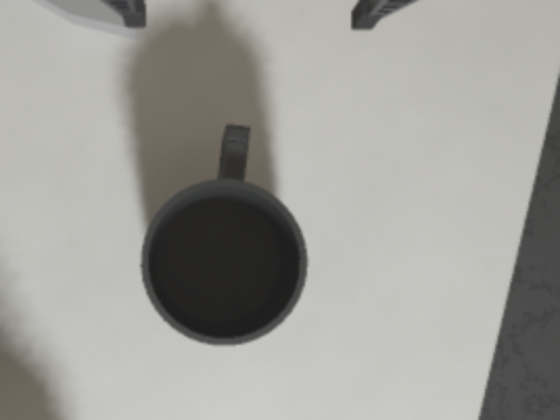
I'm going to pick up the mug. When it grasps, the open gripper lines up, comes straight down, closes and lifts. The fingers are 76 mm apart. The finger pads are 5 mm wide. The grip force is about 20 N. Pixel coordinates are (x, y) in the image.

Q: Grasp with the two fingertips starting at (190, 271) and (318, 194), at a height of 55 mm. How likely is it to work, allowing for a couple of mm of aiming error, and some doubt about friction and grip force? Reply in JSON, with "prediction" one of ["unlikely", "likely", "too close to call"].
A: {"prediction": "likely"}
